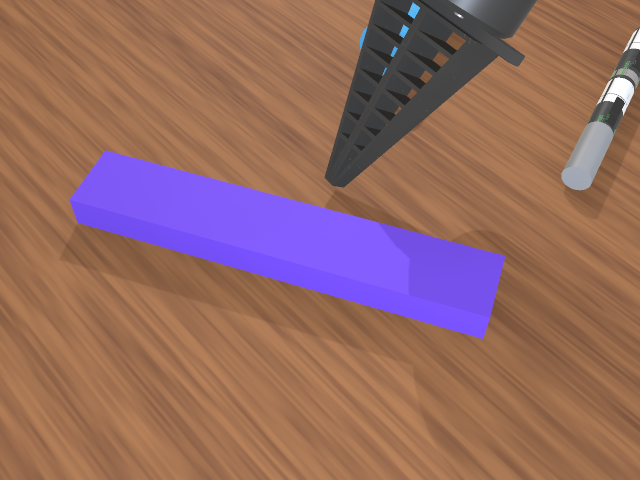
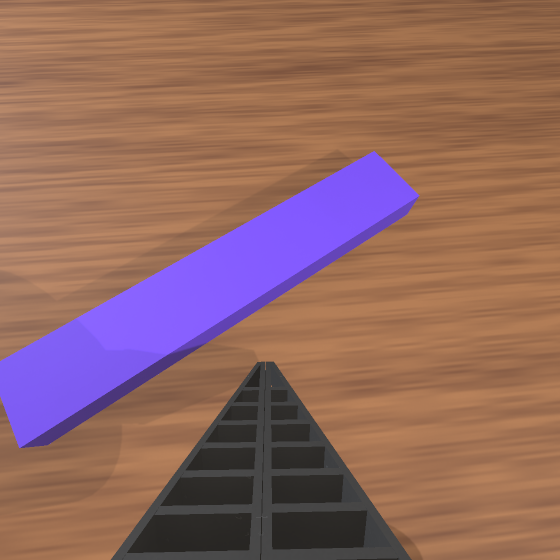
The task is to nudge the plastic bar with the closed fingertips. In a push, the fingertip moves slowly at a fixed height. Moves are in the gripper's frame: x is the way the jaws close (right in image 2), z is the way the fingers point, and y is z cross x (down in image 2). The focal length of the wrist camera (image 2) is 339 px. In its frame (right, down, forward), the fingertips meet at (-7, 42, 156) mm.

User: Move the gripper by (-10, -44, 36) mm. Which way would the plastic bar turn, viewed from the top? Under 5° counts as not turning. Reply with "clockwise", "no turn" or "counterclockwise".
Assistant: counterclockwise
